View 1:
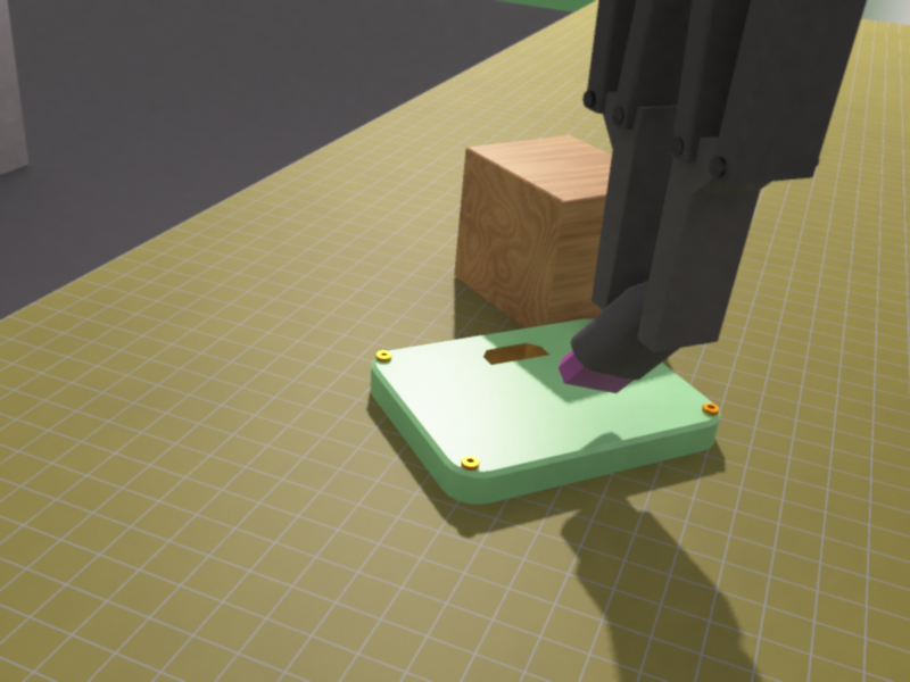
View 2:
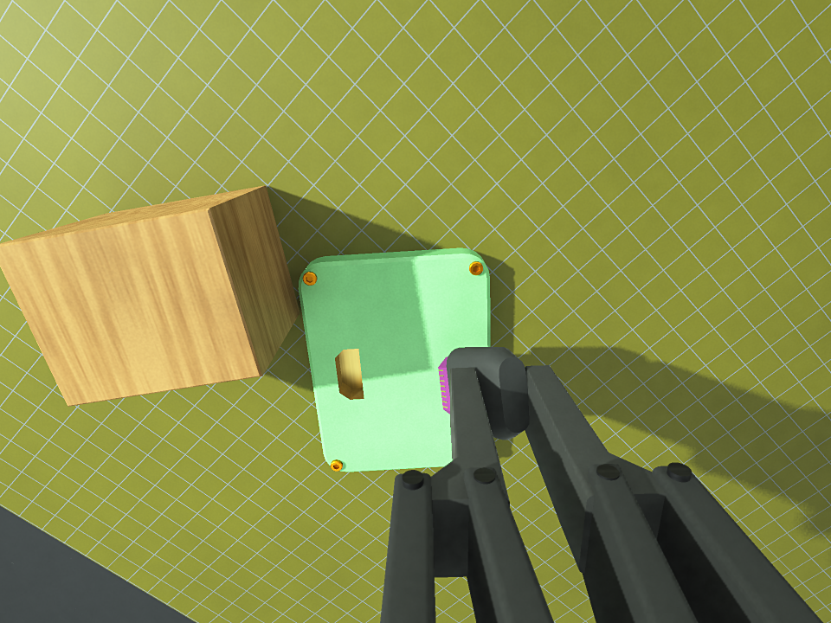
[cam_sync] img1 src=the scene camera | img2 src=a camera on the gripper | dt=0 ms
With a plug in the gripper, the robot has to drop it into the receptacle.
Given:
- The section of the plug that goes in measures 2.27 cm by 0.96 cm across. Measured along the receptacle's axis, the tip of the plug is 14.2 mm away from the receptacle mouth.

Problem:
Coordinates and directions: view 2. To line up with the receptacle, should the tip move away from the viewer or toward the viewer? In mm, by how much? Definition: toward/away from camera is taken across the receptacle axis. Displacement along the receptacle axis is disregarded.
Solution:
5 mm away
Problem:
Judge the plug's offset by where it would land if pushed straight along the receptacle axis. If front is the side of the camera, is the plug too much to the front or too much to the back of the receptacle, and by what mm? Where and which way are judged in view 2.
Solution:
Too much to the front, 5 mm.
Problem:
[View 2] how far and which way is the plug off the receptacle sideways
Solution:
40 mm right
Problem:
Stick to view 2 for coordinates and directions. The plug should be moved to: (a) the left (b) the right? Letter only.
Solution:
a
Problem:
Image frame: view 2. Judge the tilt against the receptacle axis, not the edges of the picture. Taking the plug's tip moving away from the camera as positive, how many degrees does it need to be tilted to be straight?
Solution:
-26°
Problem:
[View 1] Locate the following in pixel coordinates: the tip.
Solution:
(585, 375)
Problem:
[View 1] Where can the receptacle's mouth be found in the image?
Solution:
(513, 353)
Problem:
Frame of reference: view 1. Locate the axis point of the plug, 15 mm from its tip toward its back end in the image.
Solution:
(619, 348)
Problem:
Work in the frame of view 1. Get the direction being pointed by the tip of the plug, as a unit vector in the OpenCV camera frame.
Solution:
[-0.57, 0.56, 0.59]
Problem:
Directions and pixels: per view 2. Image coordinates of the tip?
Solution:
(451, 386)
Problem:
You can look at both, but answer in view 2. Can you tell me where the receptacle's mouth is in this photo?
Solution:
(349, 375)
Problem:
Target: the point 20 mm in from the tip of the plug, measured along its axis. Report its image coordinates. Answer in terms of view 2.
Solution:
(480, 390)
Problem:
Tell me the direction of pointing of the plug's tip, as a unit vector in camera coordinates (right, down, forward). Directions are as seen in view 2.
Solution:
[-0.43, 0.07, 0.90]
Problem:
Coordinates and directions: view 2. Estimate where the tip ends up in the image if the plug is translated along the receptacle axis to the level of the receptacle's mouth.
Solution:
(448, 368)
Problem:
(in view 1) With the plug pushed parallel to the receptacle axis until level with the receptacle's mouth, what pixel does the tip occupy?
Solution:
(578, 415)
